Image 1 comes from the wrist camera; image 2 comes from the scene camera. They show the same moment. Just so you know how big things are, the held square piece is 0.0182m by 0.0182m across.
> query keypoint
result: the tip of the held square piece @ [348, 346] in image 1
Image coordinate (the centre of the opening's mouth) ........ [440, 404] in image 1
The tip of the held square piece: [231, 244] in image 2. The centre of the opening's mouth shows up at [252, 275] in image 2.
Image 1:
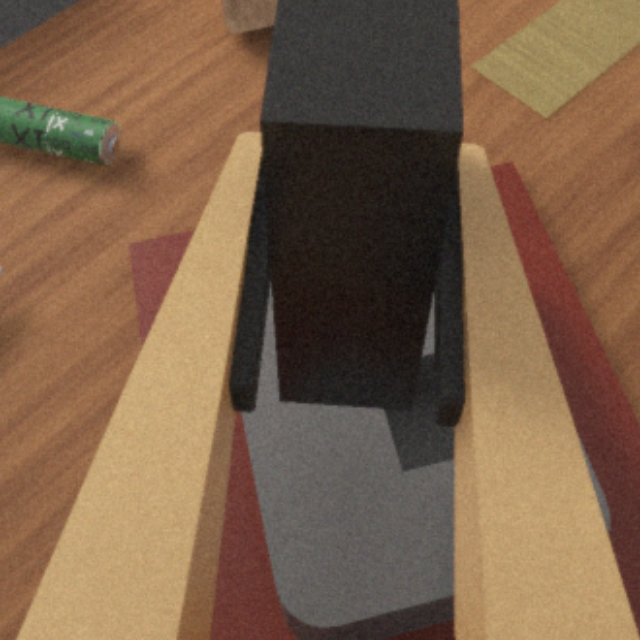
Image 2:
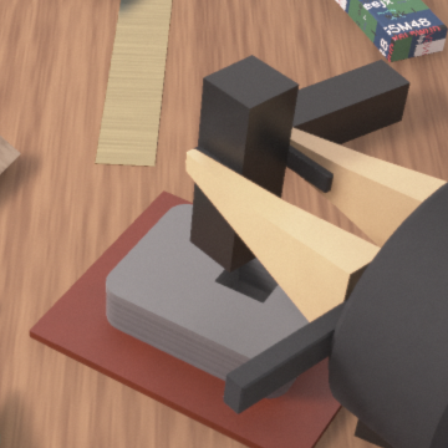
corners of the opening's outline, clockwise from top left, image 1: [371, 367], [474, 343], [513, 444], [402, 471]
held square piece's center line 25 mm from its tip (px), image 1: [354, 248]
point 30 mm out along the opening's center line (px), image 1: [454, 313]
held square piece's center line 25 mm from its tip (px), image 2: [239, 179]
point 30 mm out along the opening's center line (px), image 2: [260, 206]
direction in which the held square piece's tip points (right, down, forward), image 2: [-0.01, 0.65, 0.76]
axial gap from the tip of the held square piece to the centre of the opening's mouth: 24.8 mm
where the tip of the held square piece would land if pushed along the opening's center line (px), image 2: [226, 301]
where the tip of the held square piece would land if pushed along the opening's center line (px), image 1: [350, 418]

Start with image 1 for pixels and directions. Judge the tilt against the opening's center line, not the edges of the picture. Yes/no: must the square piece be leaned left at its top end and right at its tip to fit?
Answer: yes

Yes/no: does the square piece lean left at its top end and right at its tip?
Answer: no

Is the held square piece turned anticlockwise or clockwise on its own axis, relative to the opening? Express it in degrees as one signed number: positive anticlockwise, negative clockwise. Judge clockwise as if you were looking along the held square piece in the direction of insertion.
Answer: -17

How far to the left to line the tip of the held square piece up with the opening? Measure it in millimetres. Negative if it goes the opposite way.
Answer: -14.5

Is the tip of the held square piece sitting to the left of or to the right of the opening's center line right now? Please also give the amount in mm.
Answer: 14.5 mm left

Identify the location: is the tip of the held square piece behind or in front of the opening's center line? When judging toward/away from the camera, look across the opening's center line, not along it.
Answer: in front

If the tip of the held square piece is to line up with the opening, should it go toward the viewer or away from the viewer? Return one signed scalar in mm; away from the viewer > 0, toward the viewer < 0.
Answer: +3.8
